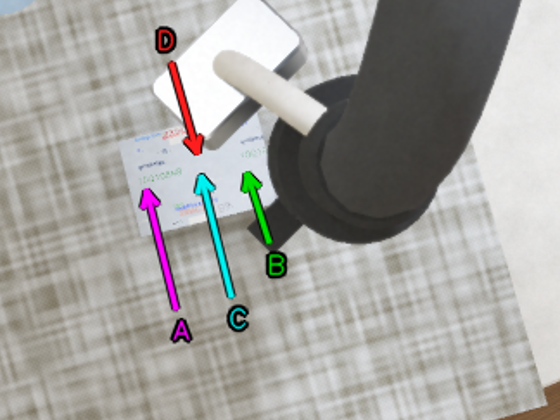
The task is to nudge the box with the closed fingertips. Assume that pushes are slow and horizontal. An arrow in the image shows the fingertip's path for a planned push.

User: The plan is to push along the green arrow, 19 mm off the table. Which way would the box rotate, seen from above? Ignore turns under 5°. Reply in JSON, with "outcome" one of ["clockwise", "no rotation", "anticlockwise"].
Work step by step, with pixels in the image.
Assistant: The push goes from (269, 241) to (247, 174).
In the image, it goes mostly up.
The center of mass is at (199, 173).
The push's line passes right of the center of mass.
Pushing up, right of the center of mass, turns it counterclockwise.
Answer: {"outcome": "anticlockwise"}
